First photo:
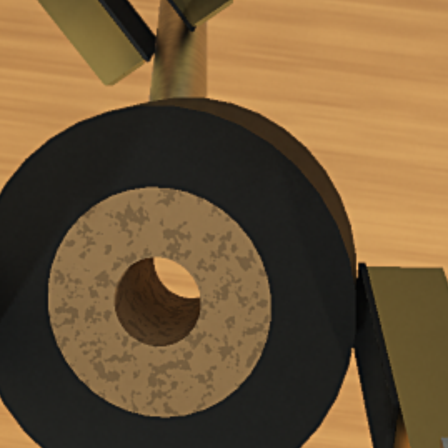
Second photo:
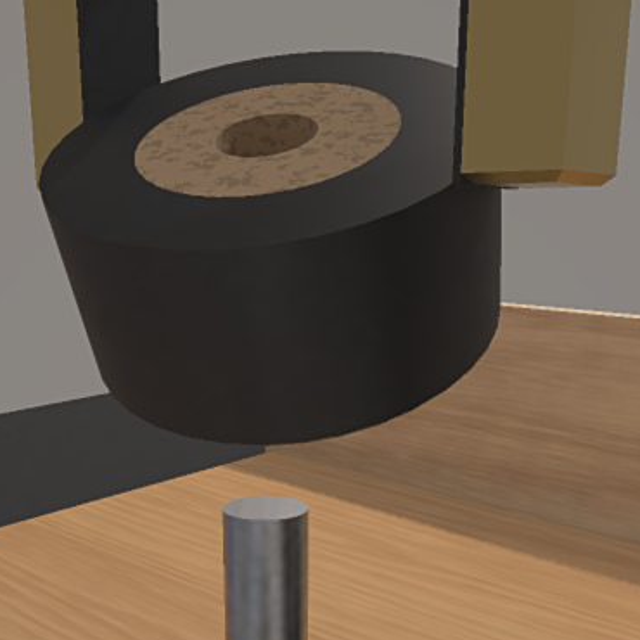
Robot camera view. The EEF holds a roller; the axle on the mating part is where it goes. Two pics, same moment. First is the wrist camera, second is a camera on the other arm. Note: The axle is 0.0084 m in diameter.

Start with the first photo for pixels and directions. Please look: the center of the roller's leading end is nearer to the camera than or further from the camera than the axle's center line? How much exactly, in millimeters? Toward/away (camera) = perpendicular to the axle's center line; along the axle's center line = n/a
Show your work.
The first photo: leading end at (190, 260), axle at (176, 133)
The second photo: leading end at (296, 322), axle at (265, 507)
Let g be the gap along the axis, d the offset away from the first photo's camera, and s the offset to the right in the first photo
s ≈ 2.4 mm
In the first photo it looks 15.3 mm out along the axis: 0.52 g + 0.85 d - 0.02 s = 15.3
In the second photo it looks 18.4 mm out along the axis: 0.96 g + 0.21 d + 0.19 s = 18.4
Solving: g = 17.0 mm, d = 7.6 mm
Answer: Further, 7.6 mm

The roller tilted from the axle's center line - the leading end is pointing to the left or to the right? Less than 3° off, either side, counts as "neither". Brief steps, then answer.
Leading end at (190, 260)
10 mm back along its center line: (174, 280)
If it were straight, that would be at (188, 318)
The difference has a component of 16.2 px to the left
At about 8.99 px/mm, that's 16.2 / 8.99 = 1.8 mm
Its tail end leans asin(1.8 / 10) = 10° that way, so its leading end points to the right
Answer: Right

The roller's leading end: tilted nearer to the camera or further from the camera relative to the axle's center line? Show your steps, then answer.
Leading end at (190, 260)
10 mm back along its center line: (174, 280)
If it were straight, that would be at (188, 318)
The difference has a component of 30.2 px nearer to the camera
At about 7.04 px/mm, that's 30.2 / 7.04 = 4.3 mm
Its tail end leans asin(4.3 / 10) = 25° that way, so its leading end points further from the camera
Answer: Further
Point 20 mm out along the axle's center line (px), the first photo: (171, 223)
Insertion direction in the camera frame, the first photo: [0.01, -0.43, 0.90]
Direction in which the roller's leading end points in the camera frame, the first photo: [0.18, 0.02, 0.98]
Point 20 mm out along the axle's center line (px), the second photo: (263, 297)
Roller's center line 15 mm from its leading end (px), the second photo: (273, 178)
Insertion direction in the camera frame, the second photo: [0.00, 0.96, 0.28]
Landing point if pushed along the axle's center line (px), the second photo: (296, 487)
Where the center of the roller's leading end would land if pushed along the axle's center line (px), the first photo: (192, 181)

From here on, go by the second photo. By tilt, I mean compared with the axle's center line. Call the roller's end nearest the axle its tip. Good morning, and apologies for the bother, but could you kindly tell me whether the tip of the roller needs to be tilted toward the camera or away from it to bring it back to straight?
Toward

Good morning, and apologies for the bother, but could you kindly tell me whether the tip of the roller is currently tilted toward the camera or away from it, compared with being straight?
Away
